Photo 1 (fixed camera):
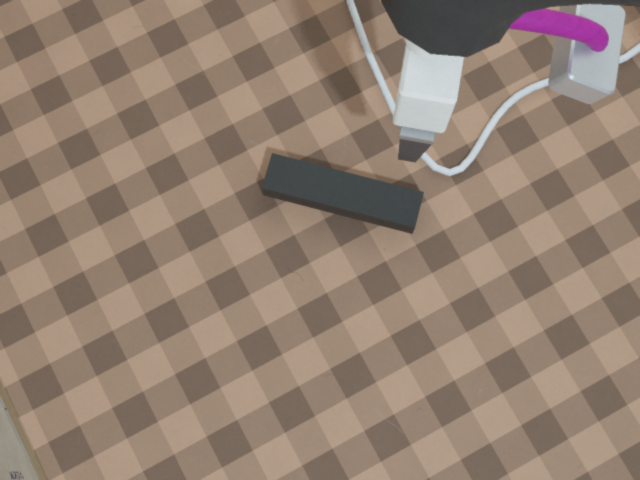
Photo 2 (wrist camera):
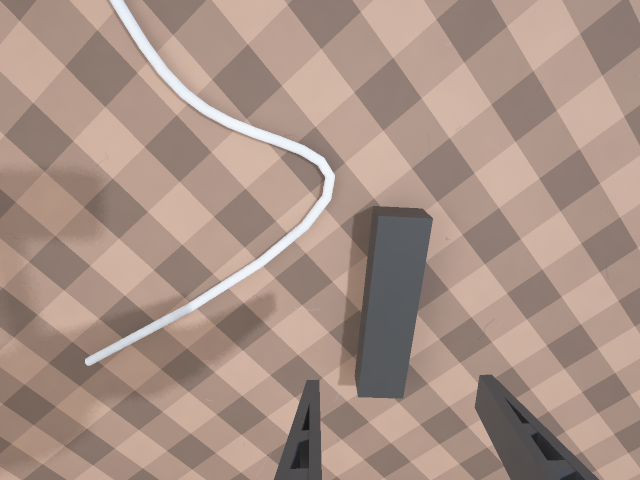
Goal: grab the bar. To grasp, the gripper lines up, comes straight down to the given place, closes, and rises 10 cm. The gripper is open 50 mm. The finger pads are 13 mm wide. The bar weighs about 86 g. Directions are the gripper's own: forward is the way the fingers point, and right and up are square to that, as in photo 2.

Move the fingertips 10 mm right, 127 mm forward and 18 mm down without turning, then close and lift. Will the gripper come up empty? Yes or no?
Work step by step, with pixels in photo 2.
Open fingertips: (333, 274) and (410, 272)
Their height above the table: 13 mm
Way in: a finger hits the bar at (412, 287).
Answer: Yes
